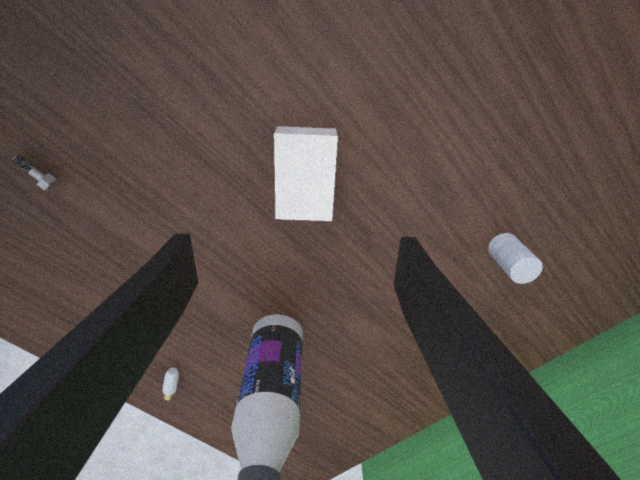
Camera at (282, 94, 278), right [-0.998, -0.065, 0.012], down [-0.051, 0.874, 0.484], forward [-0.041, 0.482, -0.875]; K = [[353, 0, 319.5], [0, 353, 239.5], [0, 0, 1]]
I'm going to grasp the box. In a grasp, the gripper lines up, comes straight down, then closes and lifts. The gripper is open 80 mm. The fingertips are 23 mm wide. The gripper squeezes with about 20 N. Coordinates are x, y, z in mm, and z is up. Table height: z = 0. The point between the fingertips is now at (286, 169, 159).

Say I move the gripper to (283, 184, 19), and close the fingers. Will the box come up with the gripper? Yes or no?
Yes

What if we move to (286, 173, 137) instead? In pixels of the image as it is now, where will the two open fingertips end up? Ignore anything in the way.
(210, 241) and (385, 243)

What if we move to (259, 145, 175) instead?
(254, 225) and (500, 228)

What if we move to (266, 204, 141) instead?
(254, 302) and (416, 303)

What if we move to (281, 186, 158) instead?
(209, 292) and (399, 294)

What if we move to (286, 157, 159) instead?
(191, 232) and (402, 235)

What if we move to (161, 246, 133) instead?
(441, 359) and (577, 360)

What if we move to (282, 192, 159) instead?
(209, 304) and (396, 306)

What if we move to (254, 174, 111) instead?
(284, 221) and (436, 223)
